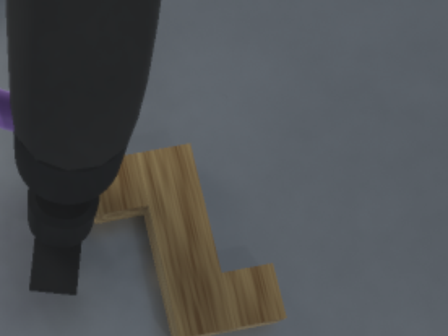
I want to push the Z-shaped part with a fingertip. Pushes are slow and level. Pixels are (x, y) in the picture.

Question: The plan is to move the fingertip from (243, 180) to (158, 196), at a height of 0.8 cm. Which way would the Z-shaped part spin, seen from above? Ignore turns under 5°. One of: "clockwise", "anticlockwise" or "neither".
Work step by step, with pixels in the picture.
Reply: In the picture, it goes mostly left.
The center of mass is at (181, 243).
The push's line passes above the center of mass.
Pushing left, above the center of mass, turns it counterclockwise.
Answer: anticlockwise
